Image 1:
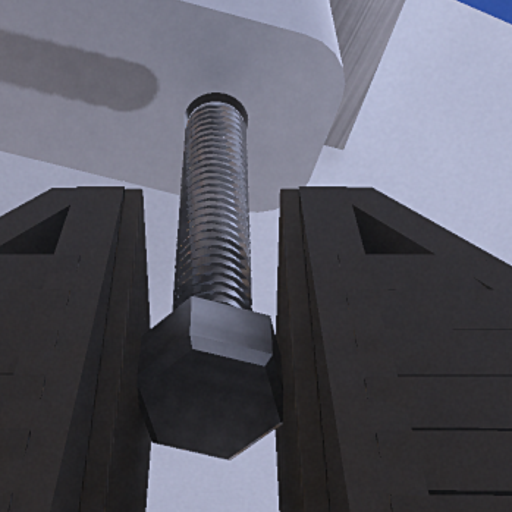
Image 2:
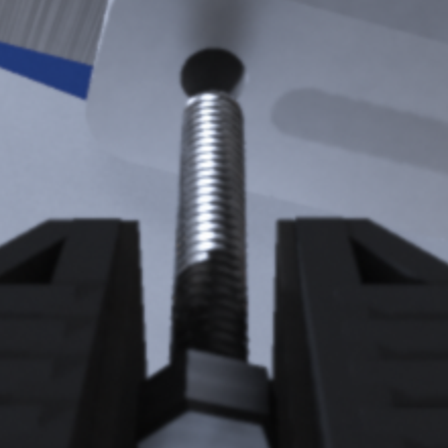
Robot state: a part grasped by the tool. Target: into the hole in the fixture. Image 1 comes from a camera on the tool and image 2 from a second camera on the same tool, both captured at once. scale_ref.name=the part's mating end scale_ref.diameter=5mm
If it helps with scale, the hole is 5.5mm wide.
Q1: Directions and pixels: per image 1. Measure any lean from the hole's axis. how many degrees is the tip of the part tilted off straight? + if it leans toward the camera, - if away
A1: -4°
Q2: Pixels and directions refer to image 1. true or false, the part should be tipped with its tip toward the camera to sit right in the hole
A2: true
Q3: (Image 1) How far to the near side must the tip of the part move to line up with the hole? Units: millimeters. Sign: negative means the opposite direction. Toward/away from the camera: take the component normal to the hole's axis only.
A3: -1.4
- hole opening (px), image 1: [215, 121]
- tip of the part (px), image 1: [215, 127]
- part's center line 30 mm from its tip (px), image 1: [211, 357]
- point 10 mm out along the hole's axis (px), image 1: [214, 184]
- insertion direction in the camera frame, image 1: [0.03, -0.54, 0.84]
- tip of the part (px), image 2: [213, 115]
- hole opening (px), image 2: [213, 78]
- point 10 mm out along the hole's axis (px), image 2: [212, 140]
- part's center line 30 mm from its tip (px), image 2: [208, 400]
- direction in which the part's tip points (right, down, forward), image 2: [0.03, -0.62, 0.78]
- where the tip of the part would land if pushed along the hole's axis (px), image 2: [213, 93]
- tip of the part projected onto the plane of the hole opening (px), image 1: [216, 106]
